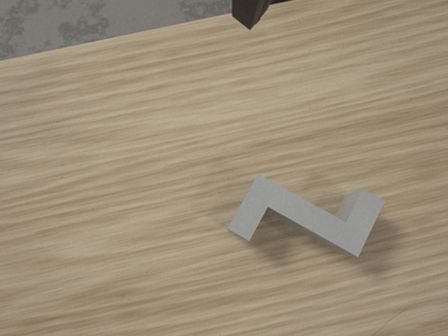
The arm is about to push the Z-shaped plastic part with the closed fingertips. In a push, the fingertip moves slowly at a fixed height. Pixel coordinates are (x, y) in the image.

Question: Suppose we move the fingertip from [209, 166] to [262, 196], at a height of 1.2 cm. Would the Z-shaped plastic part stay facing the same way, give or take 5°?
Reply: Yes.
